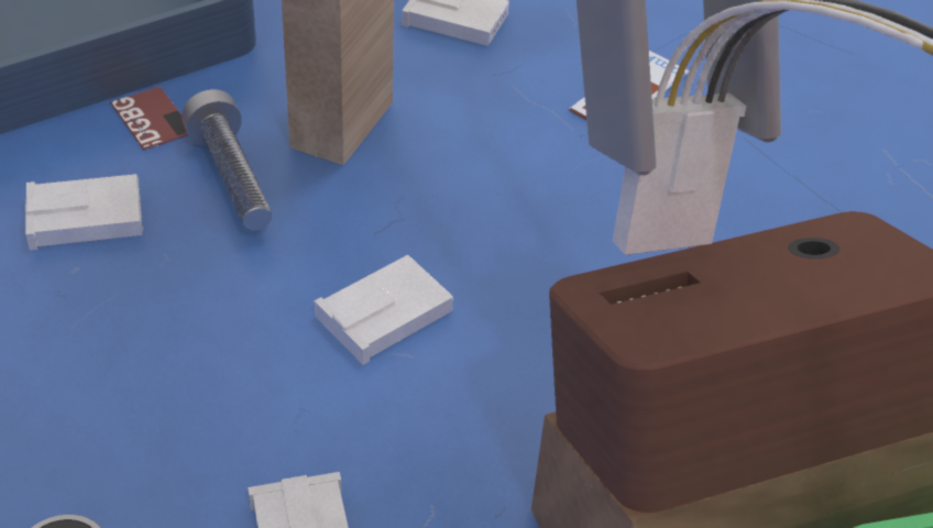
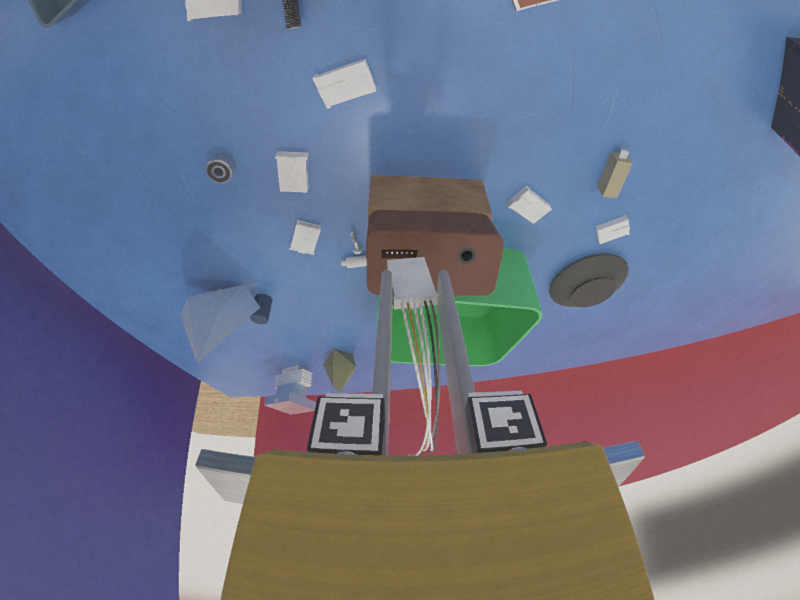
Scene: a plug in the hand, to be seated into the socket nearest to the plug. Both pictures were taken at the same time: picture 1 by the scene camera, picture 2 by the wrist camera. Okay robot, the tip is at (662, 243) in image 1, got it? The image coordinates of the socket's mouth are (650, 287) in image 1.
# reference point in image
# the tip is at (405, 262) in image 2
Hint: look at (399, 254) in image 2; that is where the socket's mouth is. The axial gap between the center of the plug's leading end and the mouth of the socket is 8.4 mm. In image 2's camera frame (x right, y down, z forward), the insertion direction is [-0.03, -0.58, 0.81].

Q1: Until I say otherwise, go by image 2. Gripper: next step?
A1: Tilt the plug's rear end 6 degrees left and 9 degrees to the near side, pivoting on its tip. Move the plug 2.6 mm left. Then slide it straight in.
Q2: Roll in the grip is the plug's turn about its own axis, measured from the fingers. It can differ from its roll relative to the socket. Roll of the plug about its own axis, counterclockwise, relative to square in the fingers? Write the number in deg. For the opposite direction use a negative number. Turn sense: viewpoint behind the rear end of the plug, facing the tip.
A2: -1
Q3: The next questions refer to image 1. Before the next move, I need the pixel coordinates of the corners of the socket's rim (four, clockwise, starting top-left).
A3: (598, 292), (687, 271), (701, 282), (611, 304)
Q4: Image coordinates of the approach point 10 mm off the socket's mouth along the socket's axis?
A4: (649, 238)
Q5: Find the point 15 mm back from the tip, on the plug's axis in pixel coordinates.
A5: (676, 170)
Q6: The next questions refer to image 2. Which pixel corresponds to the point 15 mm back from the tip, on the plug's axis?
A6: (411, 282)
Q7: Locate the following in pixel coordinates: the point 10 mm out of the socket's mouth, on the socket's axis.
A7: (400, 263)
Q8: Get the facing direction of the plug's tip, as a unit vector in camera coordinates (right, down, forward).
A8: [-0.15, -0.69, 0.70]
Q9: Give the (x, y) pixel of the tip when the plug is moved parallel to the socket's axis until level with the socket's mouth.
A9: (404, 254)
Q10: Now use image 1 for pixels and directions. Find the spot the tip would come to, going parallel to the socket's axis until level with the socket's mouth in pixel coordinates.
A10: (662, 284)
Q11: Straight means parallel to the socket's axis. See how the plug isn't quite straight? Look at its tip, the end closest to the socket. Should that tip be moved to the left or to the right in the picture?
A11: Right
